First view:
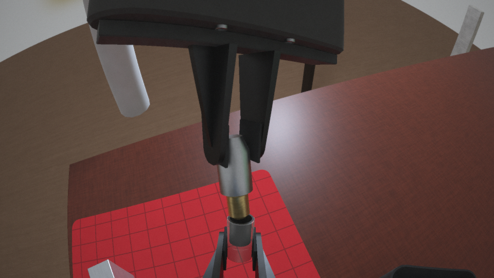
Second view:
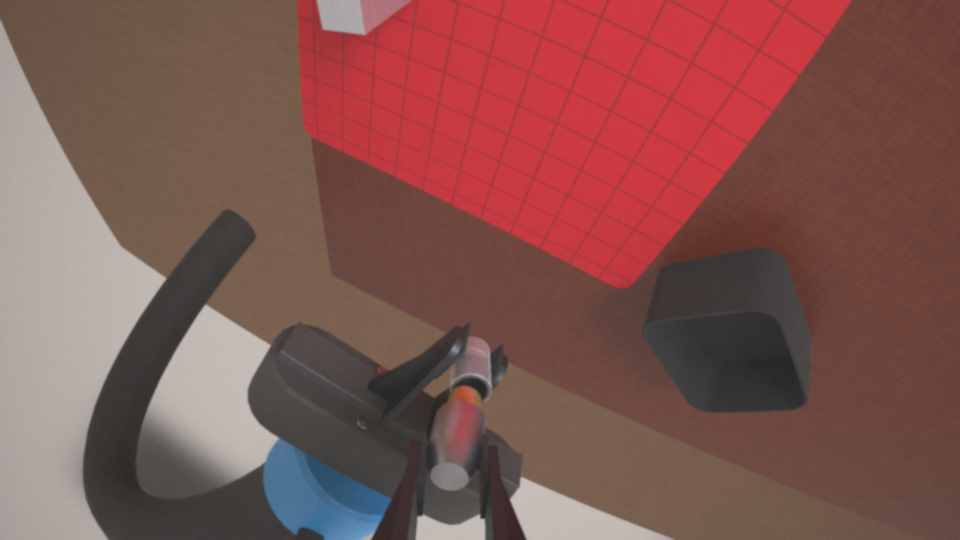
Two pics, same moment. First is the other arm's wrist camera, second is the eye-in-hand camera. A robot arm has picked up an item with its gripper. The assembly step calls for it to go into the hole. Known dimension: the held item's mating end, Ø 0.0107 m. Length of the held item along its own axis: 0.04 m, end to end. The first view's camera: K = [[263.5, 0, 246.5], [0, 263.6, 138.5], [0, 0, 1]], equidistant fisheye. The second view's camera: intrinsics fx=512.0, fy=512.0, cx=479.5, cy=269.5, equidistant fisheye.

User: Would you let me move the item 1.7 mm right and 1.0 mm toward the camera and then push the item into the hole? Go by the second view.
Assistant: No. Tilt the item's rear end 6° right and 6° away from the camera, pivoting on its tip. Then make that move, and guide it straight in.
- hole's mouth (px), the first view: (240,218)
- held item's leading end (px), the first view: (239,216)
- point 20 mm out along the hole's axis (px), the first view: (242,181)
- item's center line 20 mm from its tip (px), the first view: (235,178)
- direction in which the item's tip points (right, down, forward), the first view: [0.09, 0.98, 0.17]
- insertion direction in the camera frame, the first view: [-0.05, 0.98, 0.19]
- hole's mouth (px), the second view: (470,390)
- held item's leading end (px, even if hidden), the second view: (465,397)
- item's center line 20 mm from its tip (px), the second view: (458,432)
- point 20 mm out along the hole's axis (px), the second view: (470,430)
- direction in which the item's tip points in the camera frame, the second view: [0.08, -0.33, 0.94]
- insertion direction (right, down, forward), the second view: [-0.01, -0.42, 0.91]
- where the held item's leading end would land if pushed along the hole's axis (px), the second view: (465,393)
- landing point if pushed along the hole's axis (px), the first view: (239,219)
